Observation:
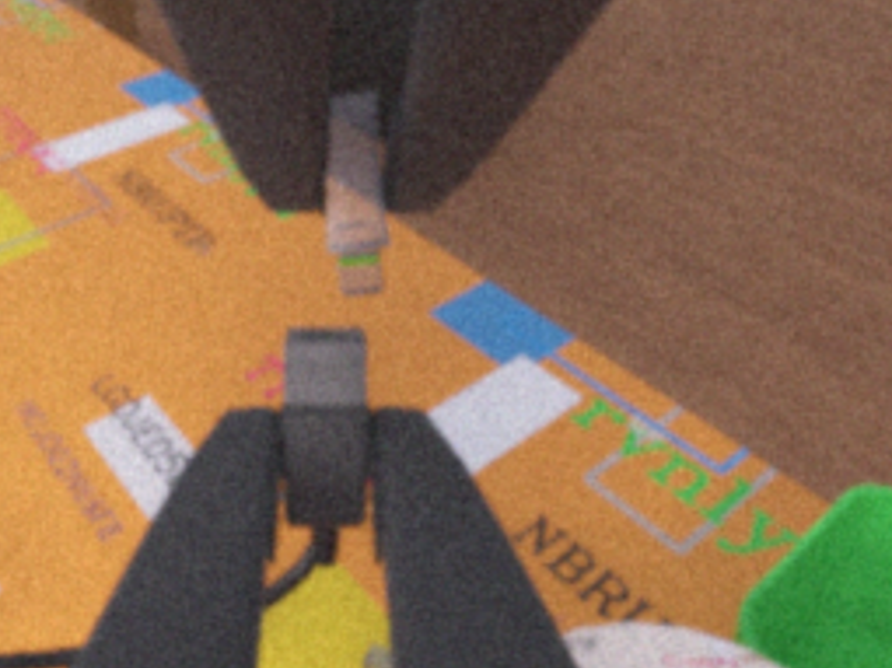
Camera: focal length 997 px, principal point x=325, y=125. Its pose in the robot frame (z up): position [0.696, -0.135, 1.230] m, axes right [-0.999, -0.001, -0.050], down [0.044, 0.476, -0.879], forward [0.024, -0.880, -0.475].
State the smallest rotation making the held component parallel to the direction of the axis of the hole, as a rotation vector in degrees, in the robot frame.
[0, -5, -2]
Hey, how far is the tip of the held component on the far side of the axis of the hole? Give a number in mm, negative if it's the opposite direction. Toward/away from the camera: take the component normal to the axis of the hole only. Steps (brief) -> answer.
Tip at x=361, y=291, hole at x=325, y=334
Gap along the axis ≈ 3.0 mm
Pushed straight in, it lands at x=361, y=312
Its miss has a component of 21.7 px farther from the camera
Scale that way ≈ 1.66 px/mm
Offset = 21.7 / 1.66 = 13.1 mm
Answer: 13.1
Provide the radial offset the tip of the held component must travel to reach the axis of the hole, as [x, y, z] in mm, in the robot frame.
[4.9, 11.6, 6.1]
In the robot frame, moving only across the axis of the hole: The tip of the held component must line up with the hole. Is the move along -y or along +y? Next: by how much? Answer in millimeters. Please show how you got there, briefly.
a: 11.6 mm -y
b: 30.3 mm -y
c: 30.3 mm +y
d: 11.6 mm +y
Move right ≈ -5.0 mm, along [-1.00, 0.02, -0.04]
Move farther from the camera ≈ -13.1 mm, along [0.00, -0.89, -0.45]
y: -5.0 × 0.02 + -13.1 × -0.89 = 11.6 mm
Answer: d
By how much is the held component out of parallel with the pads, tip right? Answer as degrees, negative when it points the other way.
5
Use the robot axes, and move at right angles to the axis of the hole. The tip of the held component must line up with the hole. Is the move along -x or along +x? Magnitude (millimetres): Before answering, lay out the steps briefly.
Move right ≈ -5.0 mm, along [-1.00, 0.02, -0.04]
Move farther from the camera ≈ -13.1 mm, along [0.00, -0.89, -0.45]
x: -5.0 × -1.0 + -13.1 × 0.0 = 5.0 mm
Answer: +x, 5.0 mm
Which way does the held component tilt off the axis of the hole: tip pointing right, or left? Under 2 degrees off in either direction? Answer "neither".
Right
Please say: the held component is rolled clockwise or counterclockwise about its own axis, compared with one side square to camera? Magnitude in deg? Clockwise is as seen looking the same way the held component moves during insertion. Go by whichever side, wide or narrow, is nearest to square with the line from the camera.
Hard to tell from this view: somewhere between 9 degrees clockwise and 31 degrees counterclockwise. I'd look again from closer, or from another side.
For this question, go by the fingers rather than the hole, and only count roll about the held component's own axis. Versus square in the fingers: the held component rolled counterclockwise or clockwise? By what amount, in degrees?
Can't tell exactly from this view: probably between 20 degrees clockwise and 20 degrees counterclockwise. I'd look again from closer, or from another side.
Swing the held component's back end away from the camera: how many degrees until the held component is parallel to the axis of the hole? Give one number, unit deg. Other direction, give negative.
0
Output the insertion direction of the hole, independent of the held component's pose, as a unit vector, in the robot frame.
[0.04, 0.45, -0.89]
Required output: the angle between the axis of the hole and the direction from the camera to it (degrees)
77 degrees
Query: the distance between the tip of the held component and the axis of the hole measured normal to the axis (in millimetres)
14.0 mm
